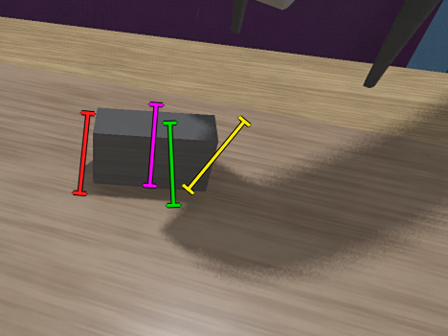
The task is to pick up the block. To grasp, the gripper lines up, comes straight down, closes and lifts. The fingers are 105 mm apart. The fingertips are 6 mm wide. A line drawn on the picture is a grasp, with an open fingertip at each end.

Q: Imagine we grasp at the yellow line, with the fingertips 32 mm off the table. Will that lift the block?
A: No
